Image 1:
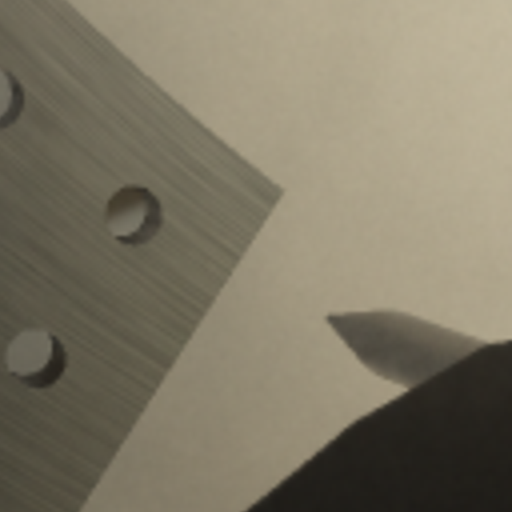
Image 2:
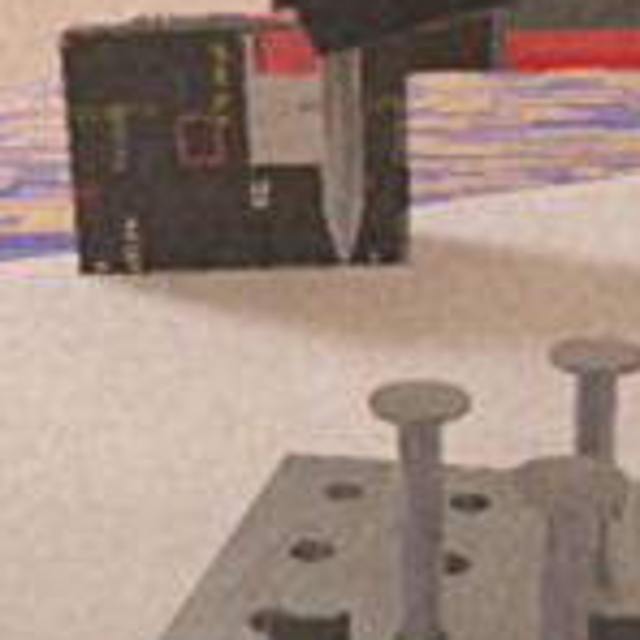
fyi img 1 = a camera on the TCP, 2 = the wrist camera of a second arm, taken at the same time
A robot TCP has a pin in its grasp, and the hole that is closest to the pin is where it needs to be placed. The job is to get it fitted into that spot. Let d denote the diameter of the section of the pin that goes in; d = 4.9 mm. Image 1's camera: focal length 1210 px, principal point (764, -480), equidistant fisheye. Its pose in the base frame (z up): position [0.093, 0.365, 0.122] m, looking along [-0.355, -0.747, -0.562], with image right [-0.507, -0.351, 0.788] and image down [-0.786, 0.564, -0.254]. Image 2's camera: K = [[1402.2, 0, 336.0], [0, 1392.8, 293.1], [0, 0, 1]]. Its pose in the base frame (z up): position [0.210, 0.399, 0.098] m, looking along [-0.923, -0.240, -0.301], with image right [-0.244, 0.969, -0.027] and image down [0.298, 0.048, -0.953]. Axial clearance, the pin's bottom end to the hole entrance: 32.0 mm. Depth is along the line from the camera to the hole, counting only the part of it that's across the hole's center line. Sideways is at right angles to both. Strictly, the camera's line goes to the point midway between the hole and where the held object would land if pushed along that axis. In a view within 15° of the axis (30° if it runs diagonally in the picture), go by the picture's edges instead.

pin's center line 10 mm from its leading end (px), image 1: (413, 352)
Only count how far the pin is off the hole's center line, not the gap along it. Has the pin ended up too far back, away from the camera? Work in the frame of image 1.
Yes
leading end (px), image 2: (345, 263)
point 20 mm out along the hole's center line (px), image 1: (235, 265)
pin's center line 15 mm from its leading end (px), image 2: (341, 150)
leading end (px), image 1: (330, 318)
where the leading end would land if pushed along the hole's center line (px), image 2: (351, 487)
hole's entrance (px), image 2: (344, 492)
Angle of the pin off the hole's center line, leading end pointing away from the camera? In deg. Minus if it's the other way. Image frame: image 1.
1
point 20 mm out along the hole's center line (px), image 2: (341, 354)
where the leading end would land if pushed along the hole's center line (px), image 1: (145, 229)
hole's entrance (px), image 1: (134, 215)
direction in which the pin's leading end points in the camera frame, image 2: [0.03, 0.95, 0.31]
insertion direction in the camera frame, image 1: [-0.79, 0.25, 0.56]
